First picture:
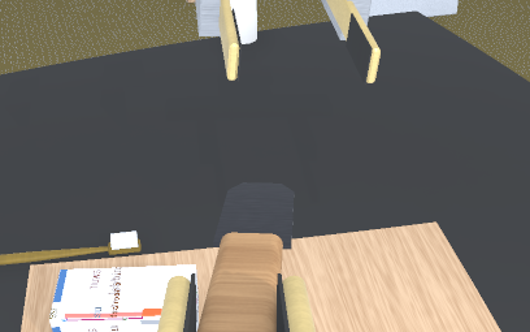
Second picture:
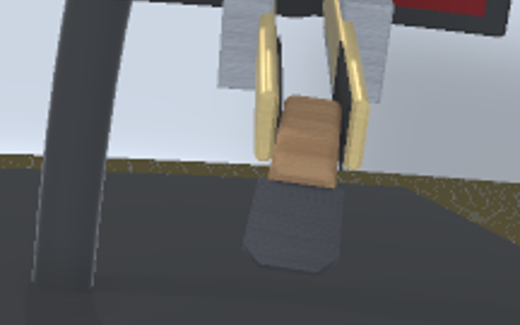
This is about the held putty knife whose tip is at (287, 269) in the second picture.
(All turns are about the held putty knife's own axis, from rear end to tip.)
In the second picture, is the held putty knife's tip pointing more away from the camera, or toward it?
toward
